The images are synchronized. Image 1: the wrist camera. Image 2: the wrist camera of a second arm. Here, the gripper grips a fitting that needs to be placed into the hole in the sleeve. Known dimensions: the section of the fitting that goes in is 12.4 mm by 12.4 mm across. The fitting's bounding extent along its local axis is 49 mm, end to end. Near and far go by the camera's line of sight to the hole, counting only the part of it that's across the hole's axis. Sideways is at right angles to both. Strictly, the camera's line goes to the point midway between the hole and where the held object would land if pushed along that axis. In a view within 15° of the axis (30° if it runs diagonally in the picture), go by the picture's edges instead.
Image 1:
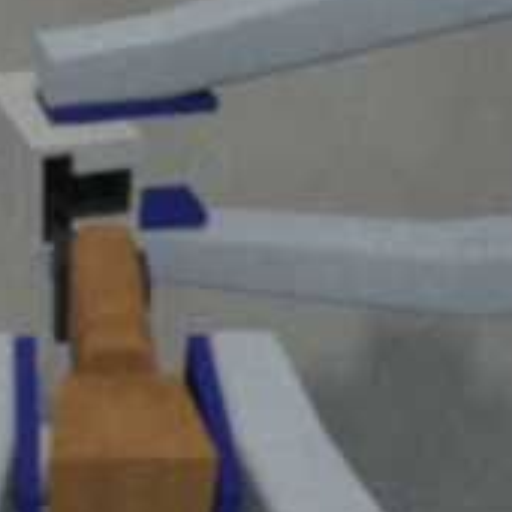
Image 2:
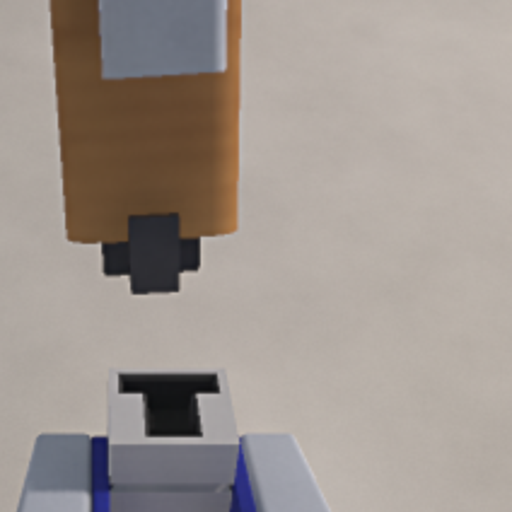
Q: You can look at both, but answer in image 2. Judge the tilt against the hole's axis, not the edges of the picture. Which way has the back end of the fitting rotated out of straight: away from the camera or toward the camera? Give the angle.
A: Away from the camera, 14°

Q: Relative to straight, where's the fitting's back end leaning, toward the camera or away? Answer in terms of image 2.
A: It's leaning away from the camera.

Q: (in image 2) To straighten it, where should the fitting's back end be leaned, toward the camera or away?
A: It should be leaned toward the camera.

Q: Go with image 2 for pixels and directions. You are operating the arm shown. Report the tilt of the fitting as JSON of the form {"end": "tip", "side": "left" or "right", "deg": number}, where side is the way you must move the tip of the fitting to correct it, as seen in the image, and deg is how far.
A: {"end": "tip", "side": "left", "deg": 5}

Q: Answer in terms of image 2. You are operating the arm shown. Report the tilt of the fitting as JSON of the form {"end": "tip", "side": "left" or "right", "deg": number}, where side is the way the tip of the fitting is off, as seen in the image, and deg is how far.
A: {"end": "tip", "side": "right", "deg": 5}

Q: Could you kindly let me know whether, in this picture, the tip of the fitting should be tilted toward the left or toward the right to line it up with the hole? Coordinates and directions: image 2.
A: The tip should be tilted toward the left.

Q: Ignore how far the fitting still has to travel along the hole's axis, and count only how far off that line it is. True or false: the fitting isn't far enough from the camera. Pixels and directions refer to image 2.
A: False

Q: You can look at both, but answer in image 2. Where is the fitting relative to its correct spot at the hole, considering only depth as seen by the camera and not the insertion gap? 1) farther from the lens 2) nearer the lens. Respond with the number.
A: 1

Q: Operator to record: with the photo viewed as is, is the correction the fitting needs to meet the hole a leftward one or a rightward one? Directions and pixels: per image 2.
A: Rightward

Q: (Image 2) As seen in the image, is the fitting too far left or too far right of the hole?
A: Too far left

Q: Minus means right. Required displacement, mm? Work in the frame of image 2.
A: -3 mm
